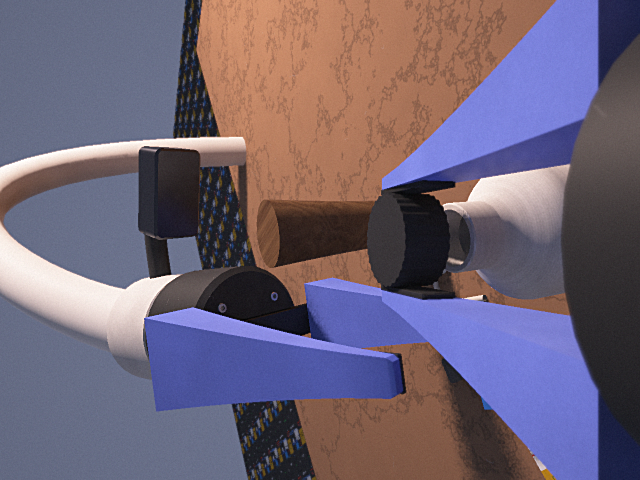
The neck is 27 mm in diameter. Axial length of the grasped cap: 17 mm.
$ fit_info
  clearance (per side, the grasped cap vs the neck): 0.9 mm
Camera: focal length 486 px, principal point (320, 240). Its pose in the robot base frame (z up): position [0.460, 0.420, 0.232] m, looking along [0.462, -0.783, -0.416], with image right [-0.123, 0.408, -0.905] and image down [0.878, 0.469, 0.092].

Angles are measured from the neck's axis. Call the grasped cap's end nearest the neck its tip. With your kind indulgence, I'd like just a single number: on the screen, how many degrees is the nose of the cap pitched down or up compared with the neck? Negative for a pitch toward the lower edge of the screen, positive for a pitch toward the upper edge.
-6°
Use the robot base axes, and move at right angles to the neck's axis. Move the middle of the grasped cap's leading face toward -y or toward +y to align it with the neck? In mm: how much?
0.2 mm +y
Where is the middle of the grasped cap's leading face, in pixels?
(425, 239)
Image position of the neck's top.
(450, 238)
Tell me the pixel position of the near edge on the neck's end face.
(473, 235)
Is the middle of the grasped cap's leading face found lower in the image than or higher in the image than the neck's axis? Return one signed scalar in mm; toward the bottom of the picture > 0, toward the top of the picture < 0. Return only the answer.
-0.4
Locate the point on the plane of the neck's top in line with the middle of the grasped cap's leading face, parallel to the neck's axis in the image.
(450, 237)
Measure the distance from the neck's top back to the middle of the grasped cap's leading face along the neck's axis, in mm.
11.6
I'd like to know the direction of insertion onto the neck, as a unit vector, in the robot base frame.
[0.00, 0.00, -1.00]
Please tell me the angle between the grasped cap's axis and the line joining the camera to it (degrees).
61
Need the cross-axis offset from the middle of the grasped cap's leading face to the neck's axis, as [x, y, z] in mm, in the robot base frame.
[0.4, 0.2, 0.0]
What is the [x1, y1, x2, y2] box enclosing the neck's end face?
[429, 204, 474, 271]
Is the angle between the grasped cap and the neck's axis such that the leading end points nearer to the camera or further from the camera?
Nearer
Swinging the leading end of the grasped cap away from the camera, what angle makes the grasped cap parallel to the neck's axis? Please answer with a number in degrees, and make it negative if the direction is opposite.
8
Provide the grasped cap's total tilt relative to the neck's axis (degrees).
10
